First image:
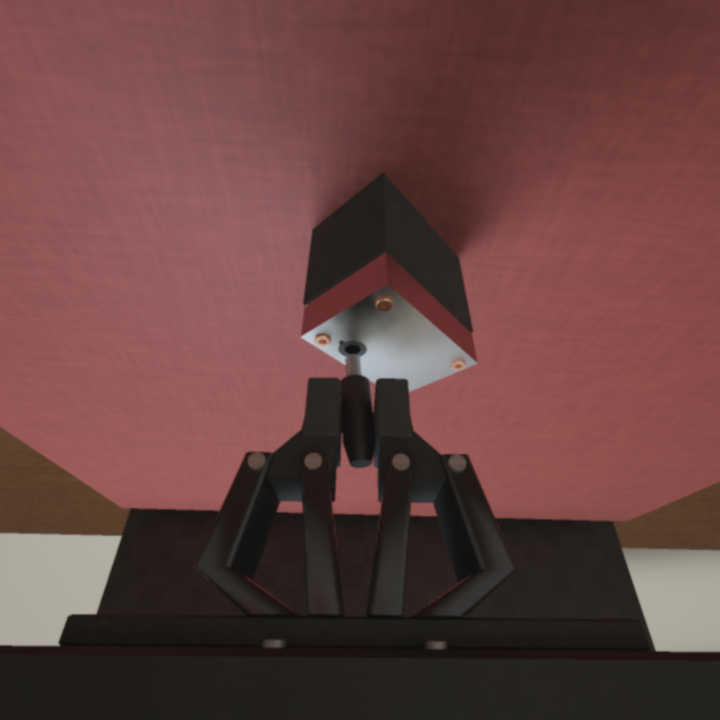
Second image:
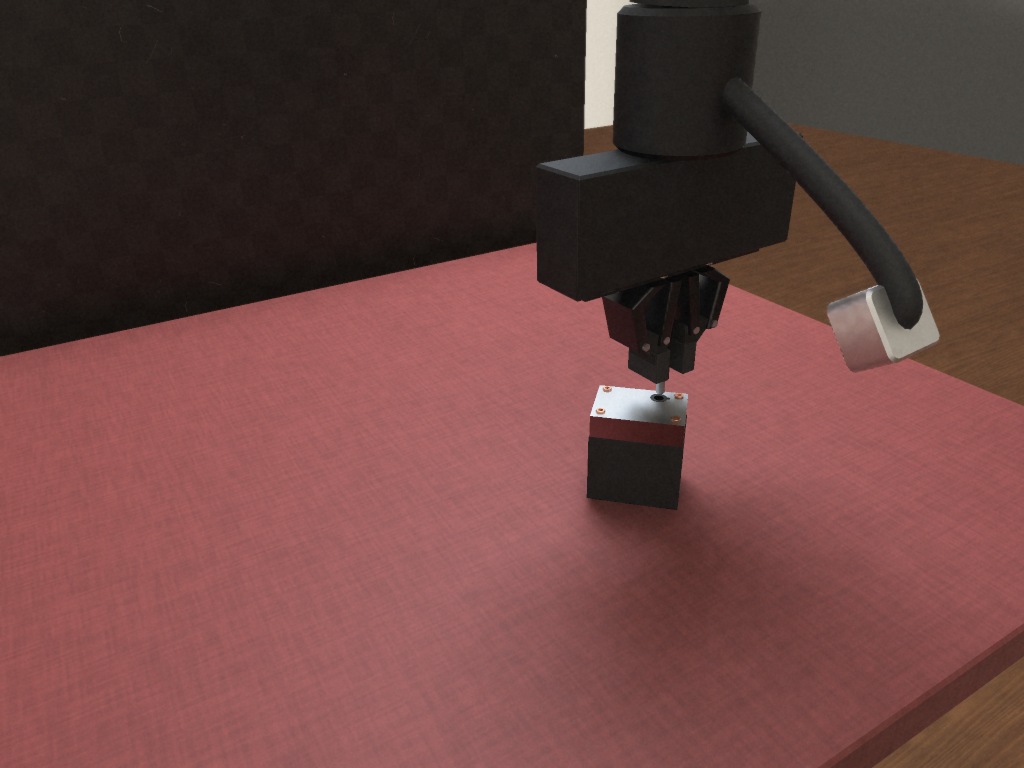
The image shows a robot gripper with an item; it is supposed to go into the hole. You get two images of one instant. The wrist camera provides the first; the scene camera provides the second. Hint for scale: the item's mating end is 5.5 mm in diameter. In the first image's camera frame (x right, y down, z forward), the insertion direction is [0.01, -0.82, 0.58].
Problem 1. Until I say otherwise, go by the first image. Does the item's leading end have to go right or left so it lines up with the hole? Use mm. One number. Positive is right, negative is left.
-0.1

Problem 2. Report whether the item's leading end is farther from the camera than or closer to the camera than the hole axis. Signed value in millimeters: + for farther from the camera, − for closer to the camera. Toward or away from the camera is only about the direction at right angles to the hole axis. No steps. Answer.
-1.0

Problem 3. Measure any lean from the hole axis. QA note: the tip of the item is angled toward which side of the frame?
Left
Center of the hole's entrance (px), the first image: (352, 349)
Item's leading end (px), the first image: (352, 357)
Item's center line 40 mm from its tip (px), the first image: (361, 463)
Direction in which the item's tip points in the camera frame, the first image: [-0.08, -0.81, 0.58]
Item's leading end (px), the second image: (660, 392)
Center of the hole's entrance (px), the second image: (658, 397)
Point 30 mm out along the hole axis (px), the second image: (662, 354)
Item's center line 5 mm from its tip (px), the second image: (660, 385)
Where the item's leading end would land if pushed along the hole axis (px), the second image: (659, 398)
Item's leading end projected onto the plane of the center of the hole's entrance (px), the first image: (352, 347)
